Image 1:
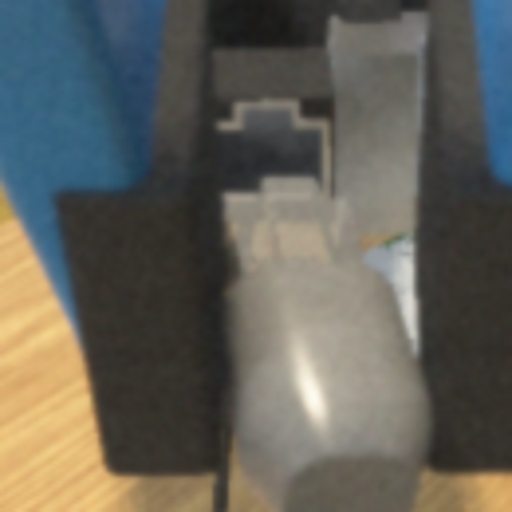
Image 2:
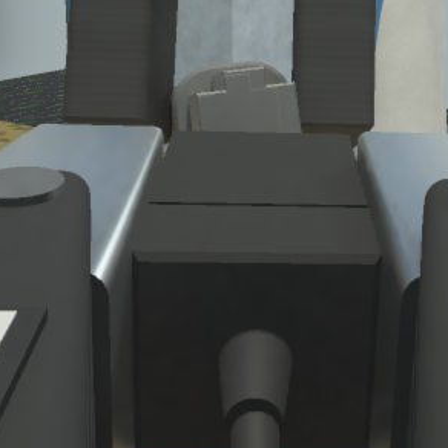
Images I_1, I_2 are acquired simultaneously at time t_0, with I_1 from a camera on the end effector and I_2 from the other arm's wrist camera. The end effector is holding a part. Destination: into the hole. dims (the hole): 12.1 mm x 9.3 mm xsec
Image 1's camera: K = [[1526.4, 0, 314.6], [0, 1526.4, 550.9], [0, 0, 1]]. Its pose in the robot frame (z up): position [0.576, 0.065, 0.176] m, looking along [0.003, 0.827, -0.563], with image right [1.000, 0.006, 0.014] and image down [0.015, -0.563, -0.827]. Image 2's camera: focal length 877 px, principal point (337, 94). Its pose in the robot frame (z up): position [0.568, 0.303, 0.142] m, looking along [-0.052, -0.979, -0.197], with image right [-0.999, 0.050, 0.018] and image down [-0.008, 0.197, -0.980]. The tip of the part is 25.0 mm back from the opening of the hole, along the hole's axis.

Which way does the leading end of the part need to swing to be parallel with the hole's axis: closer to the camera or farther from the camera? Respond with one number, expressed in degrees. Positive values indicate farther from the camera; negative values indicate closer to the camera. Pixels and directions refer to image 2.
17

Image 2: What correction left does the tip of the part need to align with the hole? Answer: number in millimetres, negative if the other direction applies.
-1.5

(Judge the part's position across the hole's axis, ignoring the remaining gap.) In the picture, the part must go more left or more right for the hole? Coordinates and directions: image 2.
More right

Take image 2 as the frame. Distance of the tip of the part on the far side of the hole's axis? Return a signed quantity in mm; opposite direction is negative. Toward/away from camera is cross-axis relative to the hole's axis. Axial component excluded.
-0.7

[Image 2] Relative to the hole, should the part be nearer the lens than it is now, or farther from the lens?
Farther

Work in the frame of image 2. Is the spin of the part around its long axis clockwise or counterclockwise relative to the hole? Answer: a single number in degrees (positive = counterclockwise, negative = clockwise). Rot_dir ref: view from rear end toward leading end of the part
-7

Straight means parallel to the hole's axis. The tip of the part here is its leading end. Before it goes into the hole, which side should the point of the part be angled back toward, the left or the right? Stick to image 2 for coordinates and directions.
It should be angled back toward the left.

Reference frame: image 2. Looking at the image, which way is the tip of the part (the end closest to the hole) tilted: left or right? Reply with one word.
right
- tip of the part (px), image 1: (281, 224)
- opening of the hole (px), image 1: (268, 161)
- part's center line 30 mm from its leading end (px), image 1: (334, 434)
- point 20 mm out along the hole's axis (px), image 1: (267, 217)
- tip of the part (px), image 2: (249, 116)
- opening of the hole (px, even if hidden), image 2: (259, 208)
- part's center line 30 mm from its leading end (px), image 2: (224, 116)
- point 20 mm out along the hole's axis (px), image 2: (261, 136)
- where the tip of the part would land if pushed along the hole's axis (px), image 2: (243, 199)
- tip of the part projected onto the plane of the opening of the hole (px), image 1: (281, 153)
